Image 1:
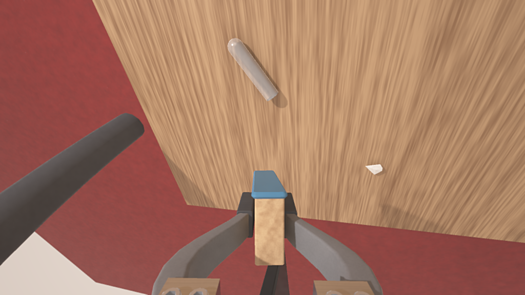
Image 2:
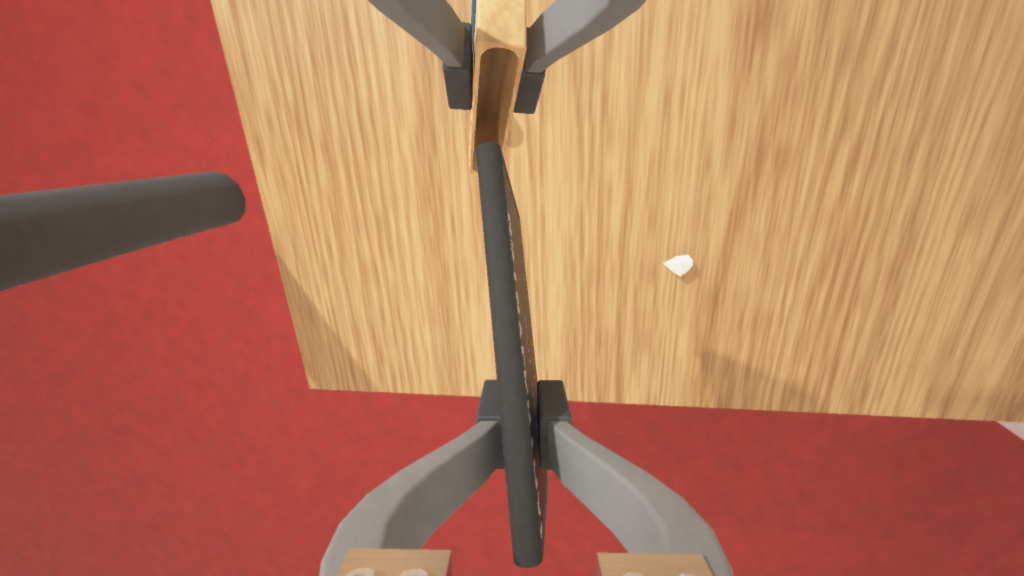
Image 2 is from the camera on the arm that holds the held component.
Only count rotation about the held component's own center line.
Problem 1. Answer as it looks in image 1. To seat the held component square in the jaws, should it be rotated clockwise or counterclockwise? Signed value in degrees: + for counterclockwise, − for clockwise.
5

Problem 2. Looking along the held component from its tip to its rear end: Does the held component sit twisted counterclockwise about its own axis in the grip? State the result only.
no
